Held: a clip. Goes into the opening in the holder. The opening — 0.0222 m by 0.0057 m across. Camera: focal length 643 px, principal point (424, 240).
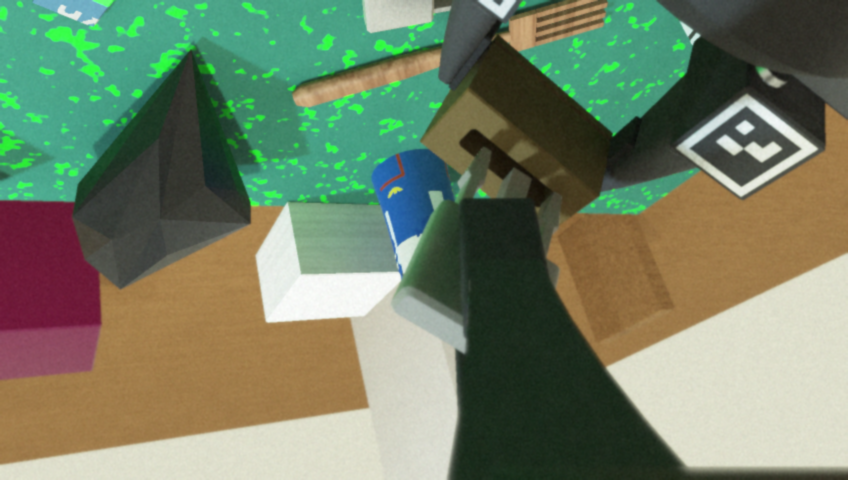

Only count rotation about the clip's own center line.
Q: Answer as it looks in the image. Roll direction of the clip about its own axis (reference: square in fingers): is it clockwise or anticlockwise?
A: Clockwise
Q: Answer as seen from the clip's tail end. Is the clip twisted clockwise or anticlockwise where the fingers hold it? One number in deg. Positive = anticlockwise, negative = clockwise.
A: -28
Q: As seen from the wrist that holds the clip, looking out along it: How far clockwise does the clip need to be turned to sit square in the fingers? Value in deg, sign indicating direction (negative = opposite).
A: -28
